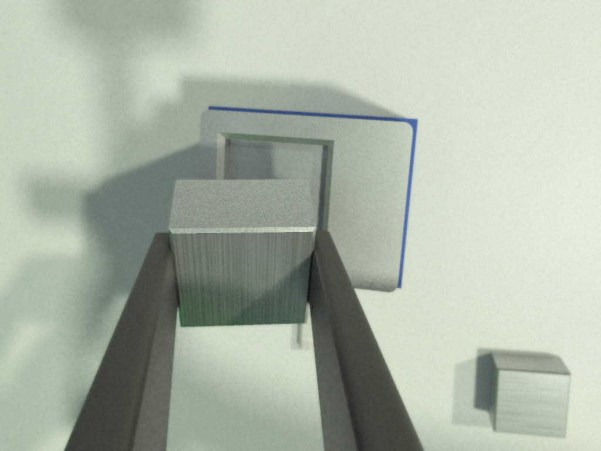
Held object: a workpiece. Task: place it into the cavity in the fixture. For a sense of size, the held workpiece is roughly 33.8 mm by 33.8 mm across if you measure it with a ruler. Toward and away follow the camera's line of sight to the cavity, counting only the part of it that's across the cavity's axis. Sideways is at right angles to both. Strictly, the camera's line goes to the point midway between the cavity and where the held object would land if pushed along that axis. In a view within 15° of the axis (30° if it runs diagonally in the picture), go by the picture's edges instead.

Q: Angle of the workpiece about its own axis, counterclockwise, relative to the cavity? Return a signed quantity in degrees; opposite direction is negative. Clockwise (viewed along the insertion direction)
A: -1
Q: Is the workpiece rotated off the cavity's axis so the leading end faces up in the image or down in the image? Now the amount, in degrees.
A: Up, 33°
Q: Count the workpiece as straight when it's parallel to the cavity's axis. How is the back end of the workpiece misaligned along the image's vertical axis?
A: Tilted down
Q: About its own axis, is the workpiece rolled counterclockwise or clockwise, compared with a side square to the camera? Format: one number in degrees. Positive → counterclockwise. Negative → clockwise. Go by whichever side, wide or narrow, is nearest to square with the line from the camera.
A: 0
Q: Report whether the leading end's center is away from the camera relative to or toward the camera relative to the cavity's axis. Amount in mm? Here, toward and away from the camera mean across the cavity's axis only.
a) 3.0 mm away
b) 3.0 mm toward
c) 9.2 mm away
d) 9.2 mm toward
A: a
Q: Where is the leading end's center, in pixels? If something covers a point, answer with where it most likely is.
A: (243, 228)
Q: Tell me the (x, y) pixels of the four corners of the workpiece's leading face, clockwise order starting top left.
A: (179, 180), (304, 180), (298, 269), (188, 271)
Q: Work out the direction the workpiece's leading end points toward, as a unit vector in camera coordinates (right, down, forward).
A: [-0.09, -0.63, 0.77]
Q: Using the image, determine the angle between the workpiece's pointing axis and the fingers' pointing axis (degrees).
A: 0°
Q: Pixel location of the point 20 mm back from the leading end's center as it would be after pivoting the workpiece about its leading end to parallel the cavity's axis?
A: (219, 242)
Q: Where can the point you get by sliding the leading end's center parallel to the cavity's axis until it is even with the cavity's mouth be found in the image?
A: (270, 211)
